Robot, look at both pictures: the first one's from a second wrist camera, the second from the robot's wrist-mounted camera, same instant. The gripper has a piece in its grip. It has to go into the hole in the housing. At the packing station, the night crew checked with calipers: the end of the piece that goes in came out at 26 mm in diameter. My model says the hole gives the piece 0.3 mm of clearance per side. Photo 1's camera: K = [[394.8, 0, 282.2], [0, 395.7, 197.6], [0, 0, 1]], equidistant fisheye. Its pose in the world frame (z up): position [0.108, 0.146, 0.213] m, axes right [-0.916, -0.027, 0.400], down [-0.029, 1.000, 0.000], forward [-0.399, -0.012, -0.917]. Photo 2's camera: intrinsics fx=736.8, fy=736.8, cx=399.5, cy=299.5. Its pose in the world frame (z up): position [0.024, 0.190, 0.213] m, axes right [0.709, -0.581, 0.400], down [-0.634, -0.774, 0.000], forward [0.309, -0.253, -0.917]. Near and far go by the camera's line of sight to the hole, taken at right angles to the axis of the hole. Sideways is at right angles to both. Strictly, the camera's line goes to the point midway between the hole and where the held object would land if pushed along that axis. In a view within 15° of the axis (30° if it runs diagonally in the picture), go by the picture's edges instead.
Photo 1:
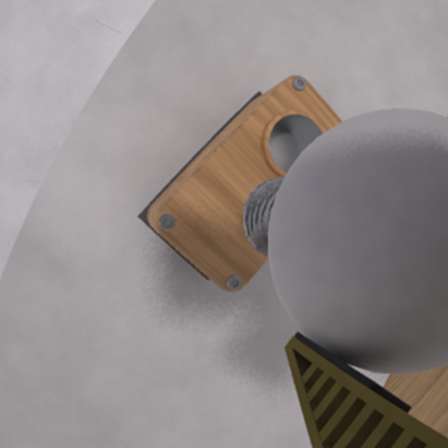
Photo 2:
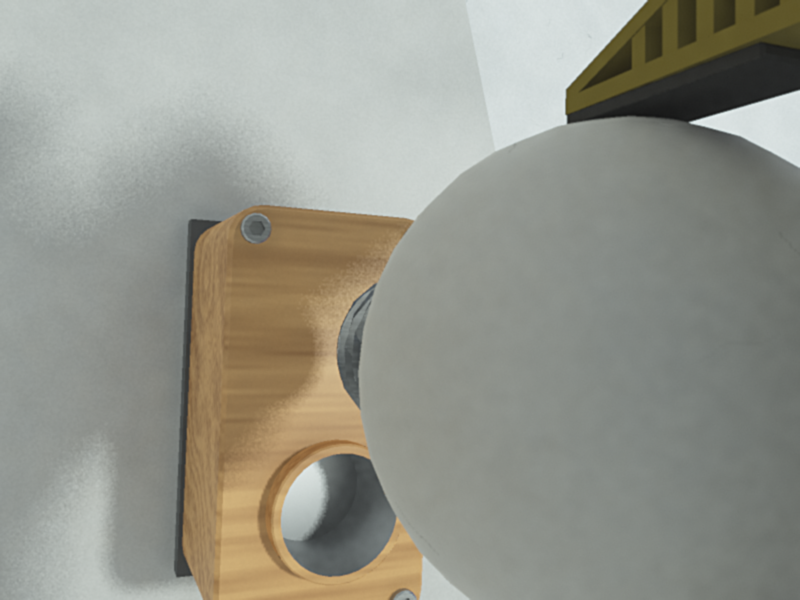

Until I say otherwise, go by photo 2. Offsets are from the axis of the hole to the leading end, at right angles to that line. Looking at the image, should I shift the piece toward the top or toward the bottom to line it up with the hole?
Shift it toward the bottom of the image.
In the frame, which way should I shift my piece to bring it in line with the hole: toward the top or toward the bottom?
bottom
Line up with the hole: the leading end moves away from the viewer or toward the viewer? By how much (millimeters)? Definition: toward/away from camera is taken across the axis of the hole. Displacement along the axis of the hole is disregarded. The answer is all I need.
18.4 mm away
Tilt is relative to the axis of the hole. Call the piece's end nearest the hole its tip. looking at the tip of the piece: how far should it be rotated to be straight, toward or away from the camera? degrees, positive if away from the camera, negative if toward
-3°
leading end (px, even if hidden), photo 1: [278, 217]
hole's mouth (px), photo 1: [298, 144]
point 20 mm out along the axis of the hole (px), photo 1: [320, 138]
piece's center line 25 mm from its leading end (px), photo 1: [317, 225]
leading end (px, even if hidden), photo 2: [405, 351]
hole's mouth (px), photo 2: [341, 514]
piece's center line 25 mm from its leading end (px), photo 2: [470, 359]
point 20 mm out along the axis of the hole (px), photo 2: [375, 542]
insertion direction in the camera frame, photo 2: [-0.40, 0.00, 0.92]
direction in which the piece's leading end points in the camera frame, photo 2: [-0.36, 0.02, 0.93]
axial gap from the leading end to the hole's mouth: 35.9 mm
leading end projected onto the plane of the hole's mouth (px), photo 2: [337, 340]
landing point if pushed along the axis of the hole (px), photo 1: [243, 213]
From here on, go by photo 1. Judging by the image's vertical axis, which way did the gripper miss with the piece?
Down
